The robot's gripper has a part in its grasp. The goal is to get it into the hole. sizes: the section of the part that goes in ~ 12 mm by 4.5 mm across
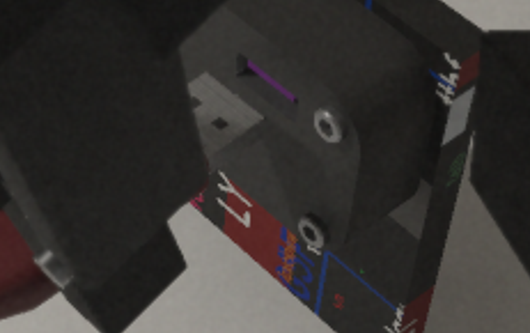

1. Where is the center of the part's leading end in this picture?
[234, 104]
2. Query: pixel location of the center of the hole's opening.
[266, 87]
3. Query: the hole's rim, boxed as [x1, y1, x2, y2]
[235, 50, 298, 124]
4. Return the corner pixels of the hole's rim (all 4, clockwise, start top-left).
[237, 50], [298, 99], [295, 124], [235, 75]
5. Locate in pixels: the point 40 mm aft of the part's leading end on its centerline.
[18, 249]
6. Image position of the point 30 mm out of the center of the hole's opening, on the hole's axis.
[107, 187]
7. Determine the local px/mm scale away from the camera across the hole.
3.6
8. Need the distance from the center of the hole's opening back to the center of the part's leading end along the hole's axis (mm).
6.3 mm
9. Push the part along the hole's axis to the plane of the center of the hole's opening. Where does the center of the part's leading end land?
[266, 84]
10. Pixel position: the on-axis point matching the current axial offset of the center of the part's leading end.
[234, 107]
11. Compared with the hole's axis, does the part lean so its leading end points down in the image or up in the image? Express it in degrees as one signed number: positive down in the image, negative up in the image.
-1
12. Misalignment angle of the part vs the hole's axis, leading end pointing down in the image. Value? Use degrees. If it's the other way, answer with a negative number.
-1
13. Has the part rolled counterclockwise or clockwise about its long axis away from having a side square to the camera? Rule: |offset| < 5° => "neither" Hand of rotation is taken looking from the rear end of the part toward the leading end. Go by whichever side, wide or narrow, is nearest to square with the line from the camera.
Counterclockwise
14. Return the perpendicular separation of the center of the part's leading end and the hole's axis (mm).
0.8 mm
